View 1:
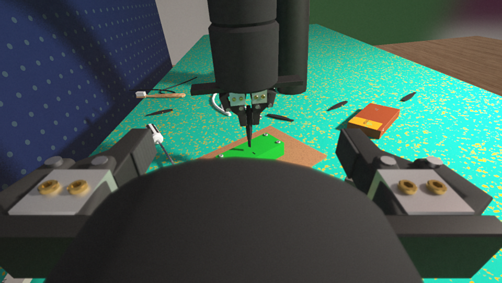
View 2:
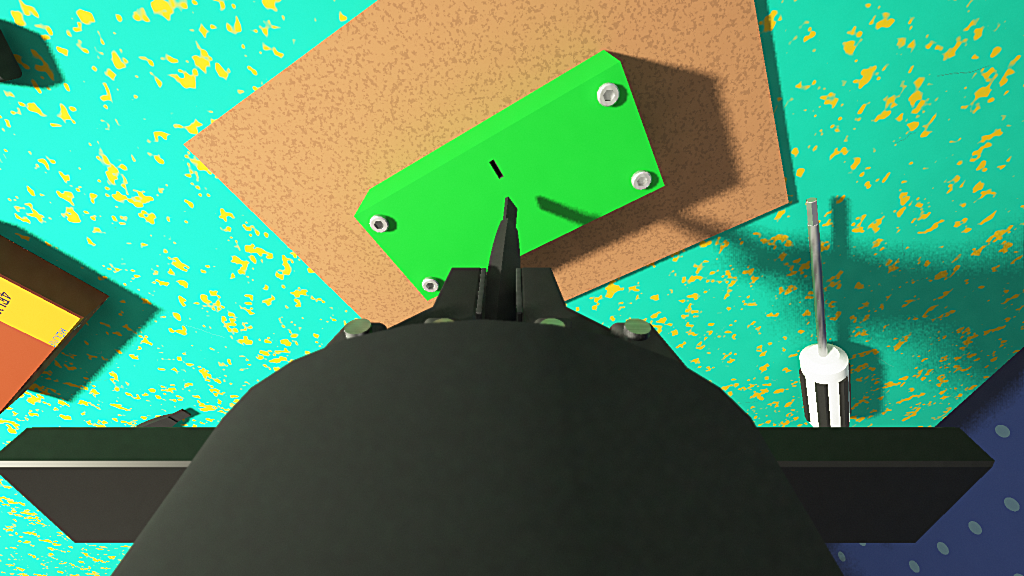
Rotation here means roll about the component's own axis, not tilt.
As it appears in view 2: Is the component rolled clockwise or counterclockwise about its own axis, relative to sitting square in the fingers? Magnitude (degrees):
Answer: 31.0° counterclockwise
